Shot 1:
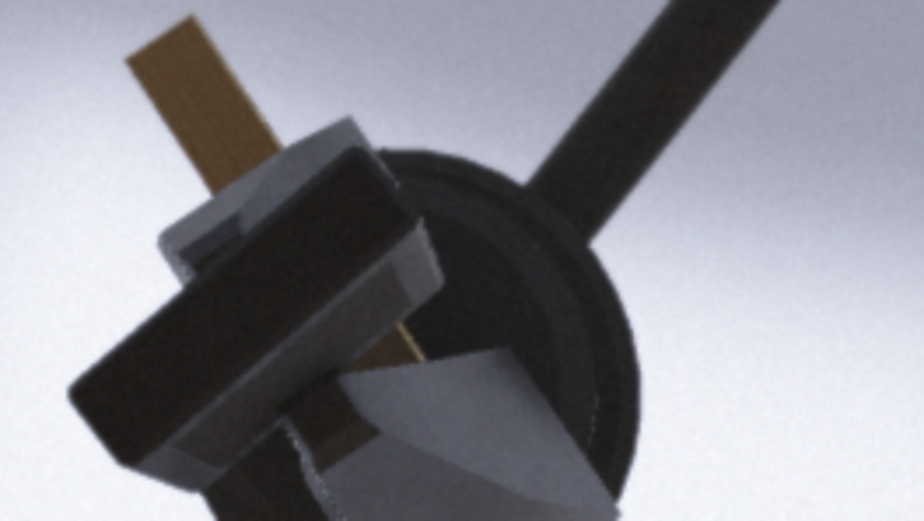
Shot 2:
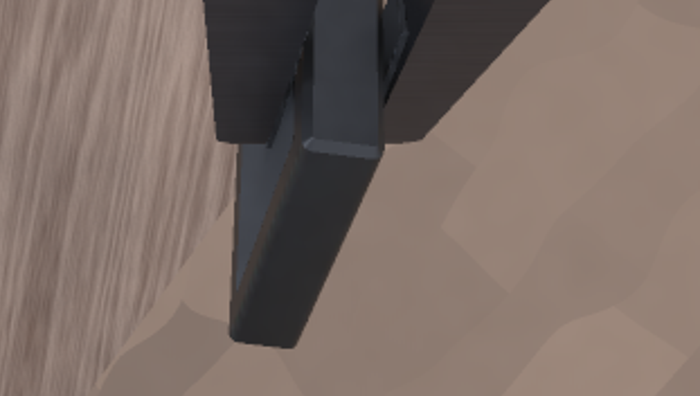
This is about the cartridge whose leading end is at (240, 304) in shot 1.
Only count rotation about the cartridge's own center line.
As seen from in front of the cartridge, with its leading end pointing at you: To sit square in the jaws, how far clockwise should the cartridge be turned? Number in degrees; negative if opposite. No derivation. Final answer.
6.8
